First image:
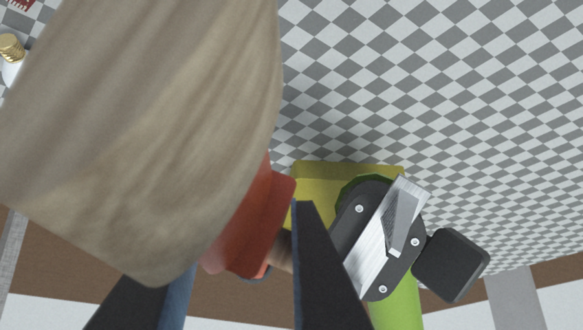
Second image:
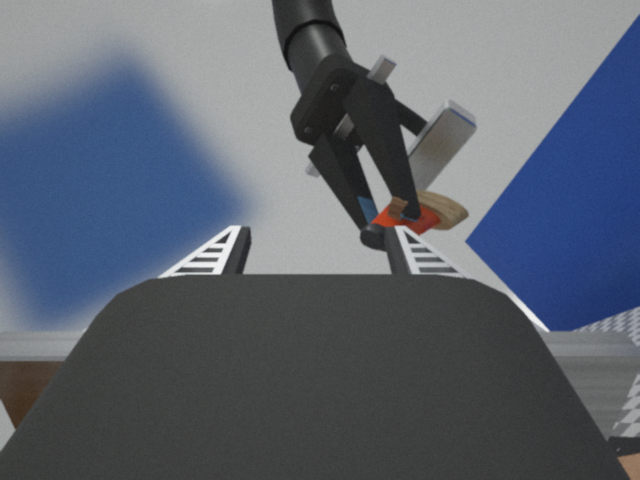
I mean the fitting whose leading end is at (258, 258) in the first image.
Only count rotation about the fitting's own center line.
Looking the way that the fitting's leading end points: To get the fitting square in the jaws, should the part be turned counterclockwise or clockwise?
Counterclockwise
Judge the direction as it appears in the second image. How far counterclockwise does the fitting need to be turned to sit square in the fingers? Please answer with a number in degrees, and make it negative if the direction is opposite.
-24
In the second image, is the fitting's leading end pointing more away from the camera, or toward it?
Toward
